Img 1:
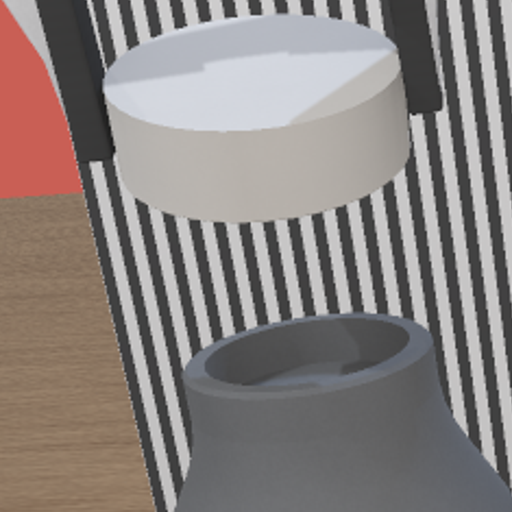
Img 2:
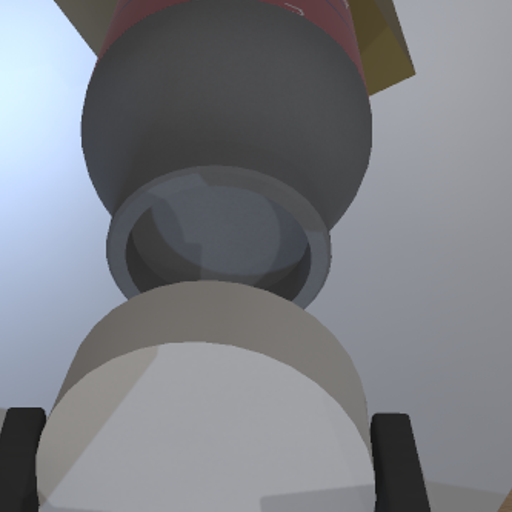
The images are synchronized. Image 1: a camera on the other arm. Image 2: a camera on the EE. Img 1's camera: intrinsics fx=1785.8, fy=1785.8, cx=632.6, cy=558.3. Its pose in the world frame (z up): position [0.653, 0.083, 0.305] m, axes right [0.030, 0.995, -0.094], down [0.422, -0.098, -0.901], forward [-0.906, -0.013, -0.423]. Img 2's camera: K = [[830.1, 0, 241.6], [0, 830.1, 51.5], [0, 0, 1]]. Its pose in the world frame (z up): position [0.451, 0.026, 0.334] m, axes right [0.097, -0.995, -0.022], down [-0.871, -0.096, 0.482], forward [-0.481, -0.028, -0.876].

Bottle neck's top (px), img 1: (307, 350)
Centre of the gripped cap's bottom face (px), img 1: (267, 157)
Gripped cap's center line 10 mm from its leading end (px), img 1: (259, 105)
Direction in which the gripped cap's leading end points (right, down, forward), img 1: [0.02, 0.79, 0.61]
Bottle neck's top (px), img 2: (218, 259)
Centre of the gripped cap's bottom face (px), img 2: (214, 414)
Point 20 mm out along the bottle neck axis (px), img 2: (213, 335)
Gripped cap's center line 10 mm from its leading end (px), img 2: (208, 457)
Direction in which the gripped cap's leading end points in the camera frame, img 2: [0.07, -0.27, 0.96]
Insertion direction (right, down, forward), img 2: [0.02, -0.48, 0.88]
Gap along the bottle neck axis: 36.4 mm
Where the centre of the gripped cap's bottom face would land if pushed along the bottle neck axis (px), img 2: (223, 263)
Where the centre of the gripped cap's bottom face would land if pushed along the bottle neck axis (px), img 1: (302, 349)
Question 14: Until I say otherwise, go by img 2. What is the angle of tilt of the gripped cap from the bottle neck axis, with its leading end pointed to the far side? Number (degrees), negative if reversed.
13
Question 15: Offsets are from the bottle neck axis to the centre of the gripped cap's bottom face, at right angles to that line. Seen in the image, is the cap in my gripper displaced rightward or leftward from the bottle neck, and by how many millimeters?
Rightward, 1.1 mm
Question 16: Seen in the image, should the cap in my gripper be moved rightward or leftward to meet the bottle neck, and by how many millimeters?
Leftward, 1.1 mm
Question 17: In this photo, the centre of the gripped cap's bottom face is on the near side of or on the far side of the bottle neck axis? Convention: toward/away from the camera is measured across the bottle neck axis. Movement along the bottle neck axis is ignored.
Far side
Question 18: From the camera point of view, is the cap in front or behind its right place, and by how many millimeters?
Behind, 0.8 mm
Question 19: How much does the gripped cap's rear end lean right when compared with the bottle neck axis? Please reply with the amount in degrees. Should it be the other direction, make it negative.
-3
